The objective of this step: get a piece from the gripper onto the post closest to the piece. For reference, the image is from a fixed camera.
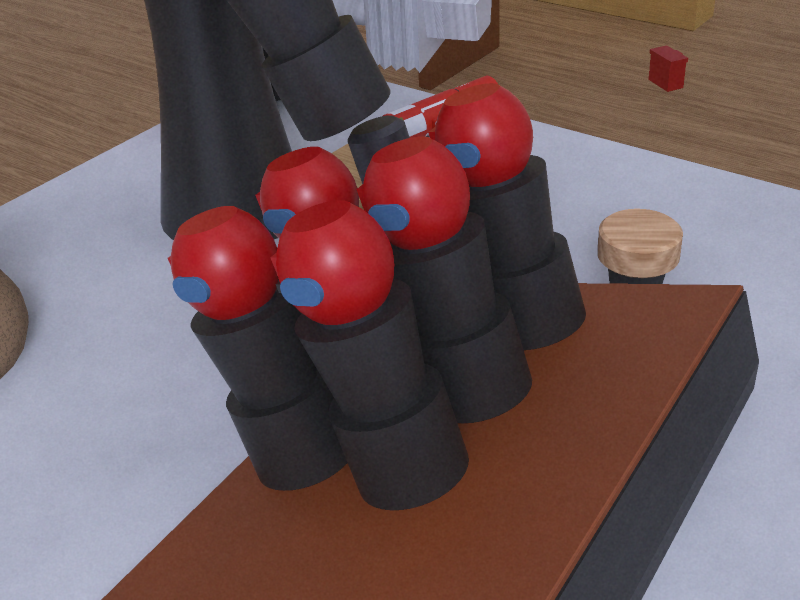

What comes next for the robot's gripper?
Swing the piece's back end 9.6 deg right, pivoting on its leading end. Move the piece 6 mm right and 1 mm toward the camera. Then push it straight on.
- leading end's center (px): (346, 114)
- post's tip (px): (373, 124)
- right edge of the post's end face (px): (395, 117)
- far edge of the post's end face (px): (371, 119)
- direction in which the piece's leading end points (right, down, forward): [0.45, 0.78, 0.42]
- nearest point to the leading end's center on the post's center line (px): (368, 108)
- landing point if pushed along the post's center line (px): (352, 131)
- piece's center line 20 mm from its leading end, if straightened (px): (323, 46)
